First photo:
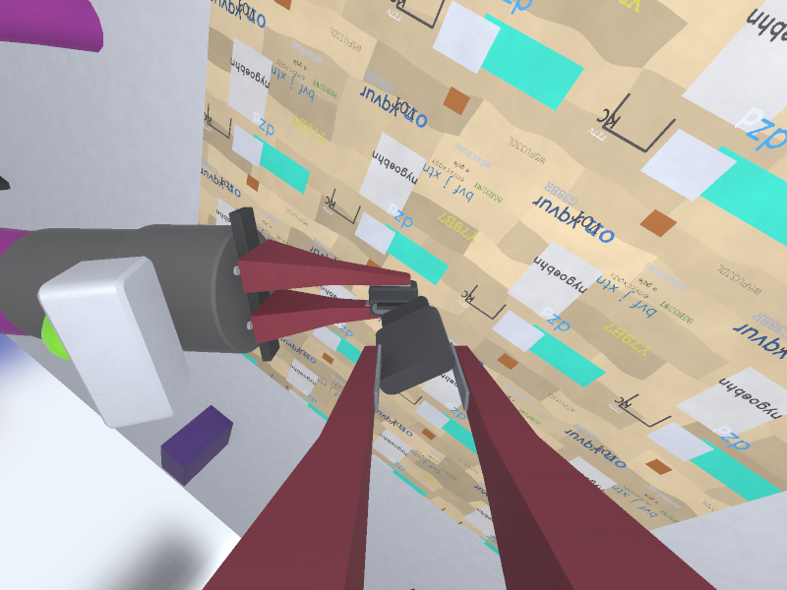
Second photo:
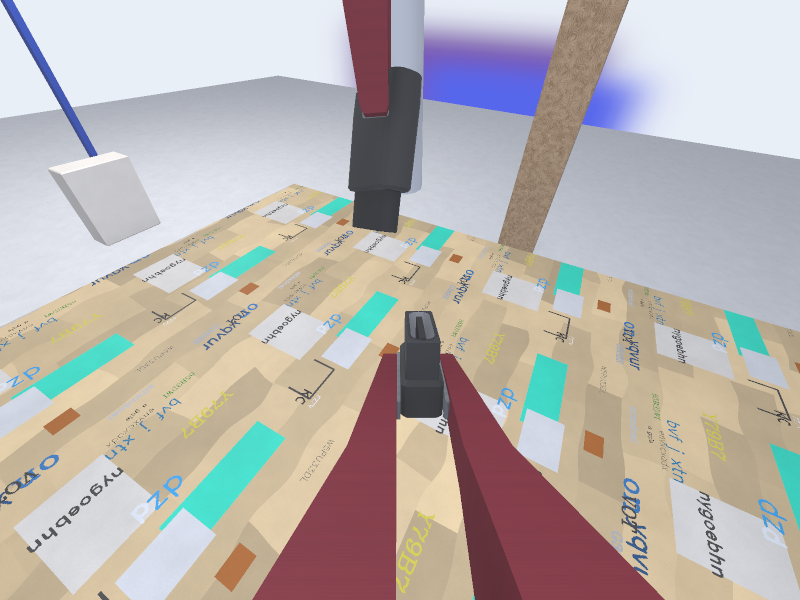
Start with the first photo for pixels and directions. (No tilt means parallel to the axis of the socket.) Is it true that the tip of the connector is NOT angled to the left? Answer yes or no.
no
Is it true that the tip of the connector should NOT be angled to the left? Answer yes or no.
yes
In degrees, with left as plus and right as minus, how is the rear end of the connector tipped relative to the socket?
-5°
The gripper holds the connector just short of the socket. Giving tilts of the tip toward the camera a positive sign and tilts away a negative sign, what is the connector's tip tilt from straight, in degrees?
+6°
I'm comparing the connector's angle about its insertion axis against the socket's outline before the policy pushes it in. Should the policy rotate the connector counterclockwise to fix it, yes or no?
No.
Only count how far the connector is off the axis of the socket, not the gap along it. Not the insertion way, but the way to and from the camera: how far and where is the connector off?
14.3 mm too close to the camera
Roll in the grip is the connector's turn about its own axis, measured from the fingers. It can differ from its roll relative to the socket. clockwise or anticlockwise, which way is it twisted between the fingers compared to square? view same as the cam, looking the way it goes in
anticlockwise
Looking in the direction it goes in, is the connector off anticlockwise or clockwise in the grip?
anticlockwise
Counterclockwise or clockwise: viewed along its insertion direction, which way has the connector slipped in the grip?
It has slipped counterclockwise in the grip.
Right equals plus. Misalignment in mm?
5.3 mm
